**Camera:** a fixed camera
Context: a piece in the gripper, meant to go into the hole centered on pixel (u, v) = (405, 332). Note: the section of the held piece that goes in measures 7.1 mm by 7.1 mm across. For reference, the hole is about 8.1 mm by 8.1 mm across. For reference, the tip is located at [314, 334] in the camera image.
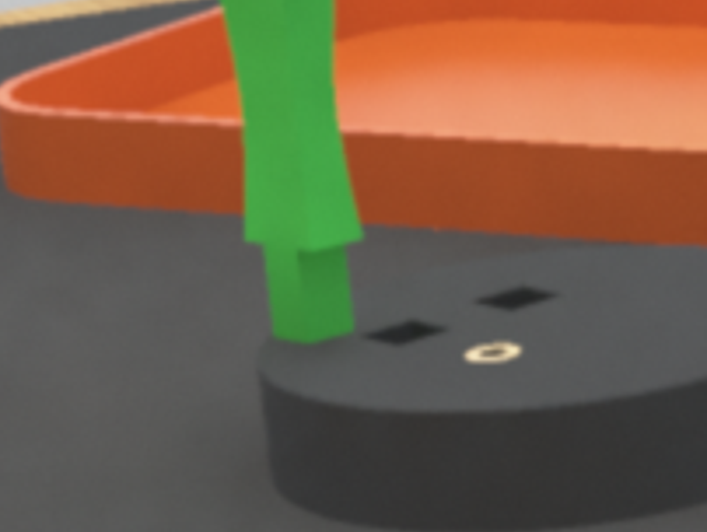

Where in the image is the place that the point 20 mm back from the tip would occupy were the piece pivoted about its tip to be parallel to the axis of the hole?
[295, 178]
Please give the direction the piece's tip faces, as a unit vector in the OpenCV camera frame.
[0.09, 0.98, 0.18]
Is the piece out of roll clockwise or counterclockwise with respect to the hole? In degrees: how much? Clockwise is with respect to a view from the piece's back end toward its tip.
Can't tell exactly from this view: somewhere between 15° clockwise and 14° counterclockwise. I'd look again from closer, or from another side.
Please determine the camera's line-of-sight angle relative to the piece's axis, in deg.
78°
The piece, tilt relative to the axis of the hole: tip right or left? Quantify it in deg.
Left, 1°
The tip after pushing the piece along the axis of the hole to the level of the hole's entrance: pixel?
[315, 343]
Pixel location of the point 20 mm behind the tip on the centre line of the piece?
[296, 176]
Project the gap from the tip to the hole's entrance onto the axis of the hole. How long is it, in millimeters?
1.1 mm
